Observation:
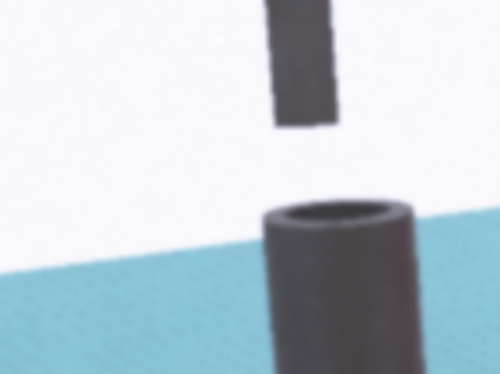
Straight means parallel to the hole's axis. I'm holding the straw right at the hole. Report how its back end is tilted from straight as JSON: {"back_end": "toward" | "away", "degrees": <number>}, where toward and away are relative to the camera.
{"back_end": "away", "degrees": 5}

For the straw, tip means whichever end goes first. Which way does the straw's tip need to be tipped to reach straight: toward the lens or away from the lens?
Away from the lens, by 5°.

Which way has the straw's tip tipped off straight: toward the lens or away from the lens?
Toward the lens, by 5°.

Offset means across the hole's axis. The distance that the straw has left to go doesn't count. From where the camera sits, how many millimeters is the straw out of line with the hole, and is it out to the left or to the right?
2.7 mm, to the left
